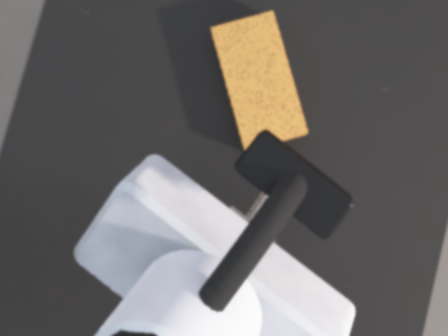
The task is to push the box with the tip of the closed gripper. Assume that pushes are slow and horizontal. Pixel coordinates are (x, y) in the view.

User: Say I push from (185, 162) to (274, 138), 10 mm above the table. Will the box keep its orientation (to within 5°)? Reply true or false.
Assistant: false

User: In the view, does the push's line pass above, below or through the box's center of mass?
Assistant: Below it

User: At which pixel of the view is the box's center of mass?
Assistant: (258, 81)

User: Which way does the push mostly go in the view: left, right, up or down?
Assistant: right
